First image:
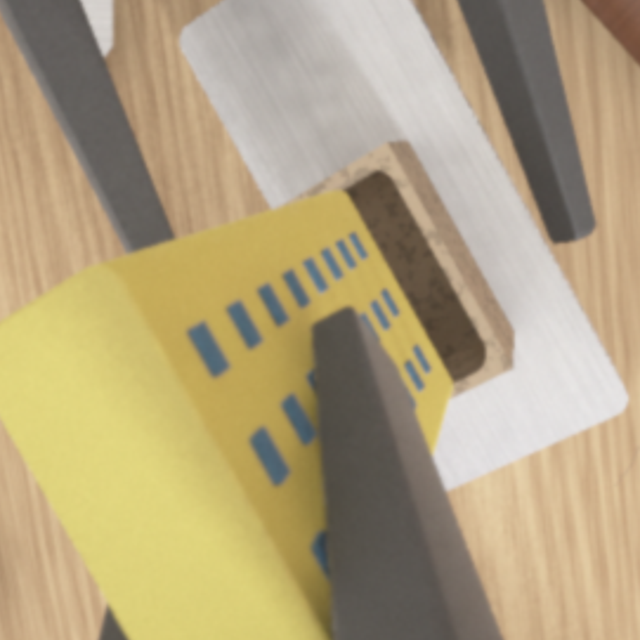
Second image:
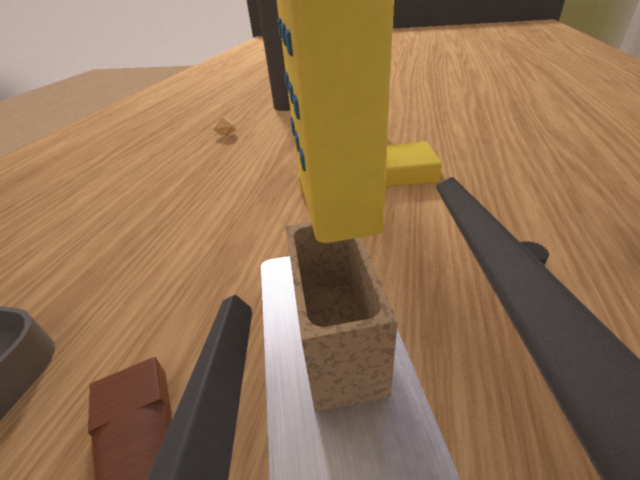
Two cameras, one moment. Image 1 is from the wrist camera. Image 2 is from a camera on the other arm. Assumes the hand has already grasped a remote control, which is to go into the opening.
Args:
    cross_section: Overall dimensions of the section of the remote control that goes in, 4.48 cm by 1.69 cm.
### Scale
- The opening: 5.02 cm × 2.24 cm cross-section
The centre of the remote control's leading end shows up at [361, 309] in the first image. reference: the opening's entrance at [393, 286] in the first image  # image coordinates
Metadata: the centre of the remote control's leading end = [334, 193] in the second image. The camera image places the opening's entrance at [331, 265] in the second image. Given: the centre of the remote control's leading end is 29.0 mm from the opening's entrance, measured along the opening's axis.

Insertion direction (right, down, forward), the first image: [0.27, -0.20, 0.94]
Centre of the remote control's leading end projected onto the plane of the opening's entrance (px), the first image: [381, 286]

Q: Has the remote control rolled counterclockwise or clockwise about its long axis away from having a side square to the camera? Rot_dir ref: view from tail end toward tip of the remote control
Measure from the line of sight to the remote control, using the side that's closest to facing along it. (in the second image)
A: Counterclockwise
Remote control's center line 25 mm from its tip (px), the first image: [337, 334]
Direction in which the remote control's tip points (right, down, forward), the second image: [0.08, 0.78, 0.62]
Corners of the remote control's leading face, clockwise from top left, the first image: [266, 228], [342, 184], [457, 391], [380, 428]

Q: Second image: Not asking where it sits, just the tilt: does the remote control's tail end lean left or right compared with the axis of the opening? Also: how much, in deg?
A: 0.2° right
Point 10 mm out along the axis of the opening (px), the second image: [329, 242]
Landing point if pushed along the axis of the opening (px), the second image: [338, 267]
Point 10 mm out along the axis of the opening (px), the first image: [387, 294]
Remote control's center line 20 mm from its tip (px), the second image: [330, 125]

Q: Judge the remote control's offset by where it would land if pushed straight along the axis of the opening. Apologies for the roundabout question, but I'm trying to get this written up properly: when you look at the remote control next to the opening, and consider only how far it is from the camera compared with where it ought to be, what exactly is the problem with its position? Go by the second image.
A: It's too close to the camera
